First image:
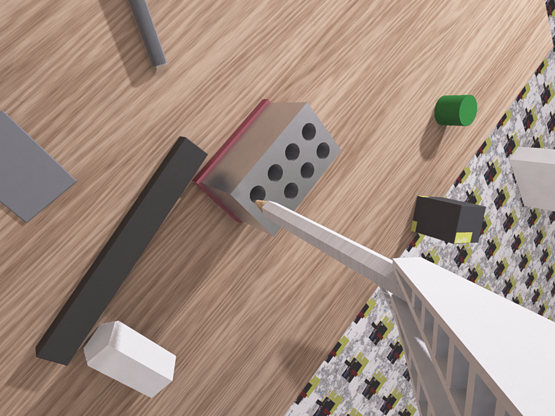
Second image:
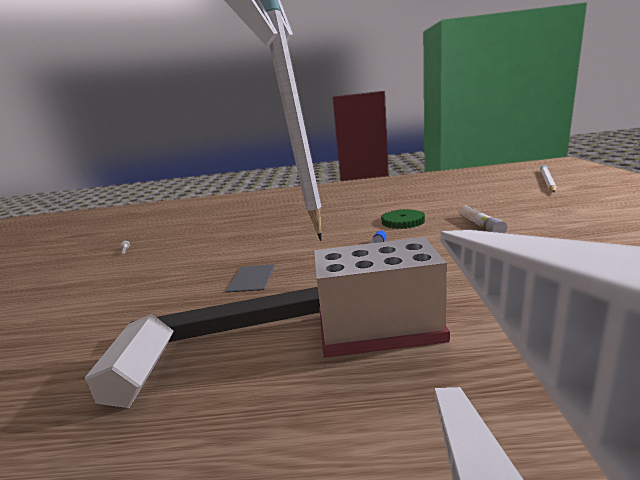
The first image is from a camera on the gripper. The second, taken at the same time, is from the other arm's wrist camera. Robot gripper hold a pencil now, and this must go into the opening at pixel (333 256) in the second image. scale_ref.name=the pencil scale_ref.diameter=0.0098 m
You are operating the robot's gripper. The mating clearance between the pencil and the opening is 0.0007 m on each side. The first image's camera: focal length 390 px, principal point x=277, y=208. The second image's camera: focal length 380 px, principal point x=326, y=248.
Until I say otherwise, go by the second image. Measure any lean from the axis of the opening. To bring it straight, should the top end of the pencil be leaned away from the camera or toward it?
Lean it 4 degrees toward the camera.

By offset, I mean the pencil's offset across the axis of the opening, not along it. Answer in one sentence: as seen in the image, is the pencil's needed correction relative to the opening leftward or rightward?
Its needed correction is rightward.

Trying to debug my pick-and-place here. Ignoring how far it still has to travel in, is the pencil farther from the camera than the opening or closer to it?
Farther

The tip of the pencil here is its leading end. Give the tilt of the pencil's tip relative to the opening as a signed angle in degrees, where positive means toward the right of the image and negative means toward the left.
+5°

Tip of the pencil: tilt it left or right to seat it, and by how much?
Left by 5°
